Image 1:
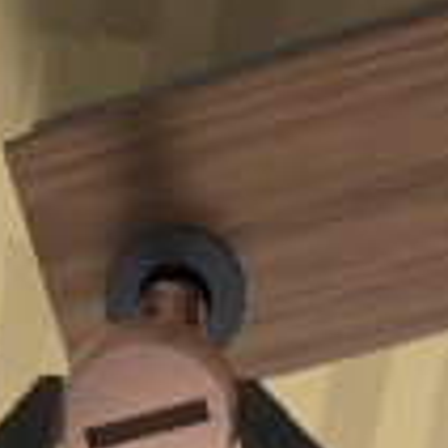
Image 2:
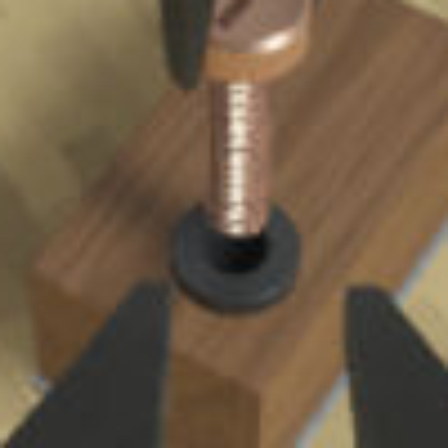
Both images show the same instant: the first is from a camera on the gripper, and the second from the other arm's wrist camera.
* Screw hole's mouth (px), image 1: (174,300)
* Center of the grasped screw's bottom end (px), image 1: (172,313)
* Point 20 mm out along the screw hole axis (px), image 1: (167,329)
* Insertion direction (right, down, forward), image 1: [0.07, -0.30, 0.95]
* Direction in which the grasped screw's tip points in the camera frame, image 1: [0.07, -0.30, 0.95]
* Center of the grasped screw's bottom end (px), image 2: (237,212)
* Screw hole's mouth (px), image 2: (235,246)
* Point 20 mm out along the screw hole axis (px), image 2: (237,175)
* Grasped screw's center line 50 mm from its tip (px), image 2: (243,12)
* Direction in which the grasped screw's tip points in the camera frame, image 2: [-0.02, 0.50, 0.86]
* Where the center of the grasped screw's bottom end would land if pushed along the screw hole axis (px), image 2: (236,245)
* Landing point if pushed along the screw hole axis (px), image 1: (175,300)
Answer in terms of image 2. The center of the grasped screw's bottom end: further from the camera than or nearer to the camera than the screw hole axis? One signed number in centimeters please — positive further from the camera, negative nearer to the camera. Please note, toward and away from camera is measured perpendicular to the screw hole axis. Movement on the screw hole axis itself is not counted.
0.0
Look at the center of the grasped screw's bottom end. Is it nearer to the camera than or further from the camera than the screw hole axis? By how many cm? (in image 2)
0.0 cm
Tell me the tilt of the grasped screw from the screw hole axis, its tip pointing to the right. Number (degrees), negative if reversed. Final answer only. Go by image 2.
0
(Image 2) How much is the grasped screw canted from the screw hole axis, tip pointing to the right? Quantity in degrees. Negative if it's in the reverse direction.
0
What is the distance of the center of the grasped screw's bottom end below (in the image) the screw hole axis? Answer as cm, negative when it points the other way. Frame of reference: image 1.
0.0
